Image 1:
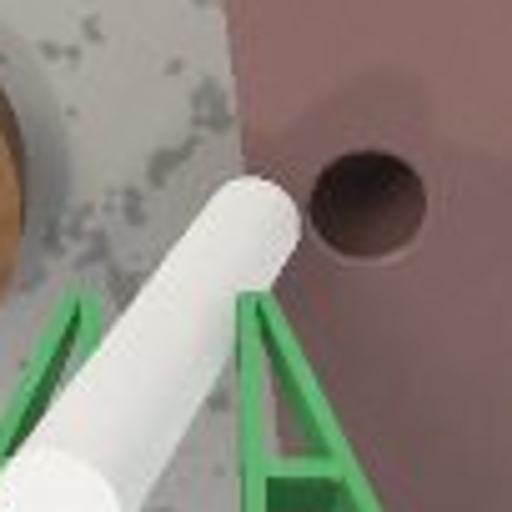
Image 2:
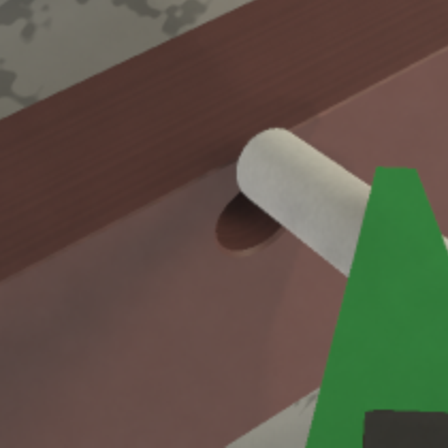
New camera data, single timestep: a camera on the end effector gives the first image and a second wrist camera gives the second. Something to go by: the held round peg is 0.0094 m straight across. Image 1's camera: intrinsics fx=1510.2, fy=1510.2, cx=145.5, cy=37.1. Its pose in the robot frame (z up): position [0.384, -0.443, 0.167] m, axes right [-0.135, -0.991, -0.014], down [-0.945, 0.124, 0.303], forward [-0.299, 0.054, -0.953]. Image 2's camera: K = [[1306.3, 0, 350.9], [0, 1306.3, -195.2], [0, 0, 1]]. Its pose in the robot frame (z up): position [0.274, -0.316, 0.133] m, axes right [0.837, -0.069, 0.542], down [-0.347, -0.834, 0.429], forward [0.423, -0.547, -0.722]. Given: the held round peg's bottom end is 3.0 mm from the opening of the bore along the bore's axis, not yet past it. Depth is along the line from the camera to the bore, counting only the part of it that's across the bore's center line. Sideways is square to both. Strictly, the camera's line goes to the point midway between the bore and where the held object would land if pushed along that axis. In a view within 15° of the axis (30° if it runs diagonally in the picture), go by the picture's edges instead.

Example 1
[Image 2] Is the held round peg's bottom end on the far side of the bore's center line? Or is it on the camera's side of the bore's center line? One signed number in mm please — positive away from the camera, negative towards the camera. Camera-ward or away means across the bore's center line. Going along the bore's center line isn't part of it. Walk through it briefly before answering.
Image 2: leading end at [269, 164], bore at [258, 216]
Image 1: leading end at [254, 221], bore at [368, 208]
Let g be the gap along the axis, d the offset away from image 2's camera, and s the offset to the right in image 2
s ≈ 5.1 mm
In image 2 it looks -4.0 mm out along the axis: 0.8 g + 0.6 d - 0.01 s = -4.0
In image 1 it looks -11.3 mm across the axis (right is positive): 0.99 d - 0.14 s = -11.3
Solving: g = 3.1 mm, d = -10.7 mm
=> -10.7
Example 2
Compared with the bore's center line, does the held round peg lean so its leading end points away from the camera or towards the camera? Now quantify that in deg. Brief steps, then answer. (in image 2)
If it were straight, the held round peg would be seen about 52° from end-on
It's seen about 37° from end-on
Its rear end leans 52 - 37 = 15° towards the camera, so its leading end points away from the camera
=> Away, 15 degrees
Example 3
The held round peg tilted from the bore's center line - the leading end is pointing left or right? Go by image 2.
Left
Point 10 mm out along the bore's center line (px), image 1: [381, 251]
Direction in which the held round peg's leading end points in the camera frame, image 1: [0.32, -0.27, 0.91]
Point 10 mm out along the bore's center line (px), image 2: [297, 268]
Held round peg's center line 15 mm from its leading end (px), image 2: [333, 211]
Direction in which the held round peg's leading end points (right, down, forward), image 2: [-0.54, -0.13, 0.83]
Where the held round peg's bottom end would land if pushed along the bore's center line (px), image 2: [258, 150]
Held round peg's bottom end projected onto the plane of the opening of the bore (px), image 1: [252, 209]
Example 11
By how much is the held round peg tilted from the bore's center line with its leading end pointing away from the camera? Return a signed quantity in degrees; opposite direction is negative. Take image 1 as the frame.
5
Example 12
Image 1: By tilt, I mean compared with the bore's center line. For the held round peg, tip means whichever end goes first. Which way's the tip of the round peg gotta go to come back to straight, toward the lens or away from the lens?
Toward
